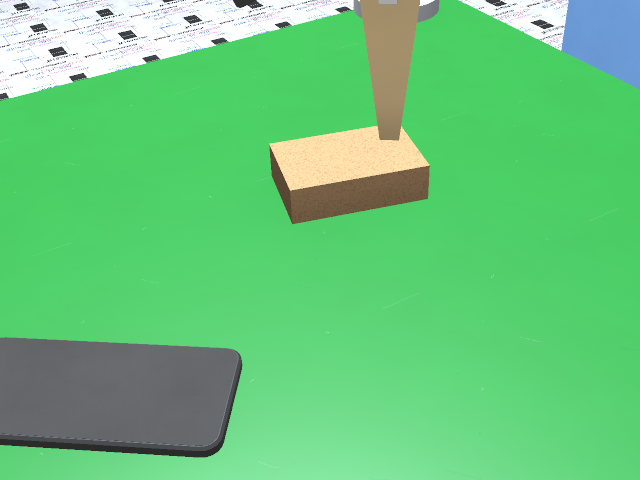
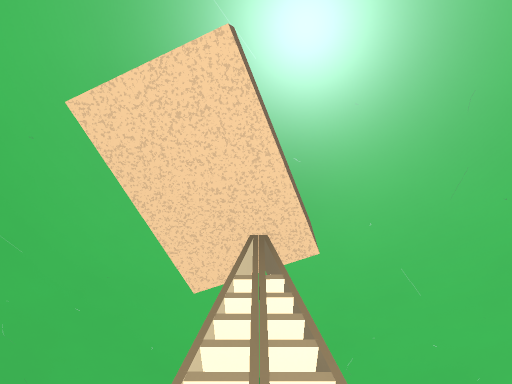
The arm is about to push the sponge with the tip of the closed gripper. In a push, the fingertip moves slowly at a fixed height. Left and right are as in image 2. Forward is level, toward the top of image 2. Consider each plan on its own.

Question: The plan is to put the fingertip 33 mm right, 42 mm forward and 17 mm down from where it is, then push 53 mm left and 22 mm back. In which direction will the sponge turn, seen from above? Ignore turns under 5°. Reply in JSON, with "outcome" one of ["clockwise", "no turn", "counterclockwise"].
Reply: {"outcome": "clockwise"}

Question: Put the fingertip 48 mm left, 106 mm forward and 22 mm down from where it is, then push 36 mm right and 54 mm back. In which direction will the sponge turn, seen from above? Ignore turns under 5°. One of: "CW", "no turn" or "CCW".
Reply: CW

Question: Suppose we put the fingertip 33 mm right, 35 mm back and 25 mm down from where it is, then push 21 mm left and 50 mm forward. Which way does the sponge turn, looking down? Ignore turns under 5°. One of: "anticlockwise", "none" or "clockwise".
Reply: anticlockwise

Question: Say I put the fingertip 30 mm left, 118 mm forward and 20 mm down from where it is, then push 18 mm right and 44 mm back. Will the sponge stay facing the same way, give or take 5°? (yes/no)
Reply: no

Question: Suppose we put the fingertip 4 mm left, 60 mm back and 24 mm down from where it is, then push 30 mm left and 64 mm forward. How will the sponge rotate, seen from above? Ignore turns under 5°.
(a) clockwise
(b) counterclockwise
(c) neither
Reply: a
